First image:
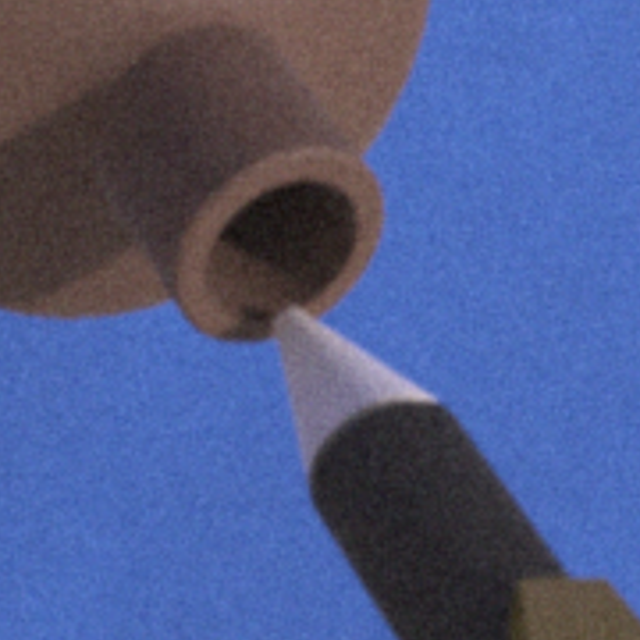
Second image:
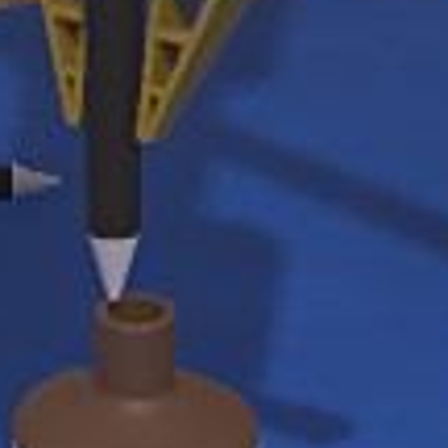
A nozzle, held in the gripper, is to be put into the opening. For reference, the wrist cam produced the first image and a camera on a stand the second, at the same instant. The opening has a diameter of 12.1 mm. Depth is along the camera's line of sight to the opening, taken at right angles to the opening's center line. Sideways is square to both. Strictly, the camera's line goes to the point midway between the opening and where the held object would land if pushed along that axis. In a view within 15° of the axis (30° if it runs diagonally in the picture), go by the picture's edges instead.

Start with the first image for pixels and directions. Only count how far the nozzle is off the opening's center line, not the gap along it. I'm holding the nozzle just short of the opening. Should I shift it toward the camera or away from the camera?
I should shift it toward the camera.
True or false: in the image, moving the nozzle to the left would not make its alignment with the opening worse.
False
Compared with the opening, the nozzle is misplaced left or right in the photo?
Left
